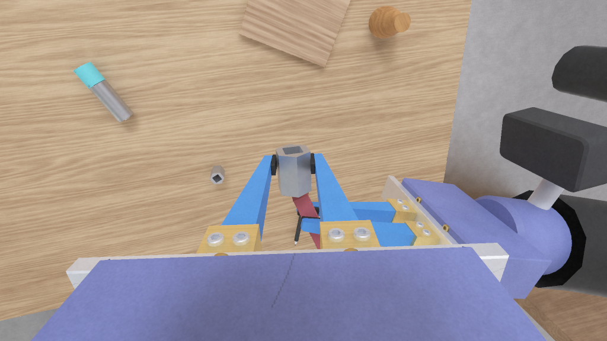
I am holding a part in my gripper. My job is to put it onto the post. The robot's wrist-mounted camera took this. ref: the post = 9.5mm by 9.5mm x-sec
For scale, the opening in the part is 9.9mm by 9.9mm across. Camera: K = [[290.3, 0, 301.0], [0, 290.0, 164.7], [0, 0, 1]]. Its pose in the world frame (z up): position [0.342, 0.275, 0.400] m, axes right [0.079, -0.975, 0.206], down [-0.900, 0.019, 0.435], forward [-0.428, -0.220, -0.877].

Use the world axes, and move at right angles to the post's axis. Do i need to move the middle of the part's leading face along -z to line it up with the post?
yes

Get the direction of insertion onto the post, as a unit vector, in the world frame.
[-0.89, -0.45, 0.03]

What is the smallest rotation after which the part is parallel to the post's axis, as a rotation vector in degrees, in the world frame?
[1, 0, 20]

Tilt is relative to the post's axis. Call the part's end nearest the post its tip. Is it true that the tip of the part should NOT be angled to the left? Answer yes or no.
yes

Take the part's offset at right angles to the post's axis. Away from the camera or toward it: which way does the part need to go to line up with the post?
away

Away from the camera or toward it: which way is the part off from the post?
toward
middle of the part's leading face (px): (294,189)
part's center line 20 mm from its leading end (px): (293,157)
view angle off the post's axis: 57.8°
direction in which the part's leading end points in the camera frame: [0.04, 0.91, 0.42]
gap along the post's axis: 9.1 mm
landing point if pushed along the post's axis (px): (300,201)
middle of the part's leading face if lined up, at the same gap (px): (293,182)
